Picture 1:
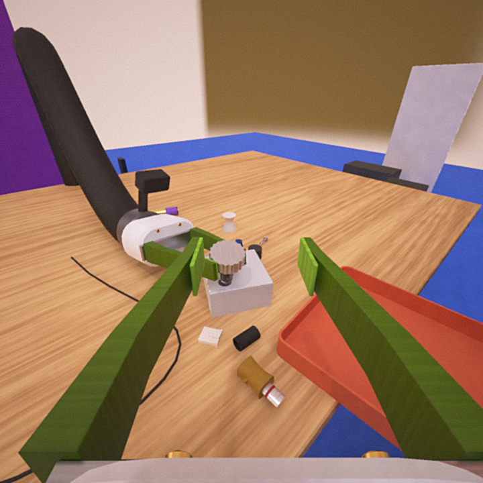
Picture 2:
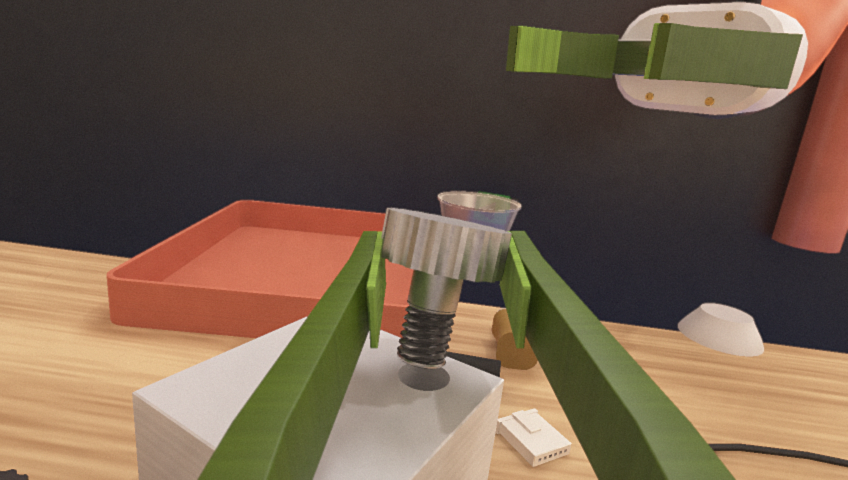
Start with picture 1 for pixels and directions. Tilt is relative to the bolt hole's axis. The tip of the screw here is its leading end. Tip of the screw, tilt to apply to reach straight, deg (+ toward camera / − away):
11°
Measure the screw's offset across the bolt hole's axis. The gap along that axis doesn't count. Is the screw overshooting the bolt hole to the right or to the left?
right
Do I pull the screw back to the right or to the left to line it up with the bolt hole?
left
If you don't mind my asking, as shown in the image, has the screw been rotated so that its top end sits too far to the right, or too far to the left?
Its top end sits 3° too far to the right.
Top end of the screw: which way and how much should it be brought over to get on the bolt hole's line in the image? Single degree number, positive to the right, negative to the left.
-3°
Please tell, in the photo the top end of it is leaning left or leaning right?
right
